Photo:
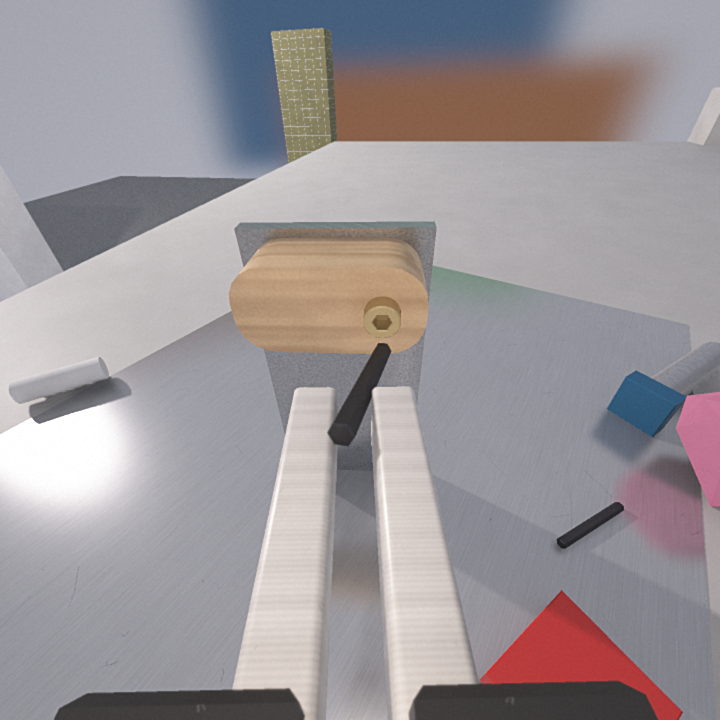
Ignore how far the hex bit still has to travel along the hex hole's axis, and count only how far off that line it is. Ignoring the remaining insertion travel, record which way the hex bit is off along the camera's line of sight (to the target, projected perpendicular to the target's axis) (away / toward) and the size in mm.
Away, 2.9 mm

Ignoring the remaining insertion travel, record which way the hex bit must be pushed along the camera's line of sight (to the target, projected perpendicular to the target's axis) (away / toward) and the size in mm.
Toward, 2.9 mm

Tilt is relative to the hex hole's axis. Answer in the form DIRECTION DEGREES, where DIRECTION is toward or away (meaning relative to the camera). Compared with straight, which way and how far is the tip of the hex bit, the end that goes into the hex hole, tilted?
away 16.7

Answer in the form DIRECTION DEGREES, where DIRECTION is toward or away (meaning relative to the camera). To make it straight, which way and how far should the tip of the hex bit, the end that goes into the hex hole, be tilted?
toward 16.7

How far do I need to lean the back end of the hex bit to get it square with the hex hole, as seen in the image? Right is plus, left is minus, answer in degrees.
9.2°
